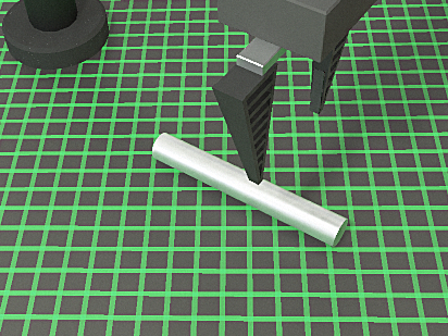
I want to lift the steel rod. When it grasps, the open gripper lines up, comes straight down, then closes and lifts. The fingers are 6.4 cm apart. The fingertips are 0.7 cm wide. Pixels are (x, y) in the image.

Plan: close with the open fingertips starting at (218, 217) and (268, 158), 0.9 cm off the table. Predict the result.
It's held firmly, and lifts cleanly.
